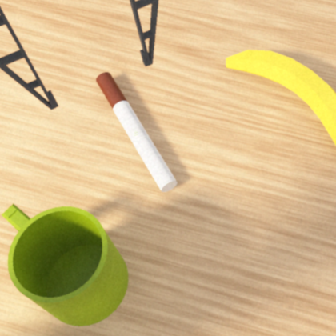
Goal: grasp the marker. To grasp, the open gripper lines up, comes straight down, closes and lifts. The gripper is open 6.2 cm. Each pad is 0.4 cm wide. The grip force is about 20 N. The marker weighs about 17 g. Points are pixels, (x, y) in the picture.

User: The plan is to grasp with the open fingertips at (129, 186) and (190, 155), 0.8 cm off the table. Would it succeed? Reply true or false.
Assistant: true
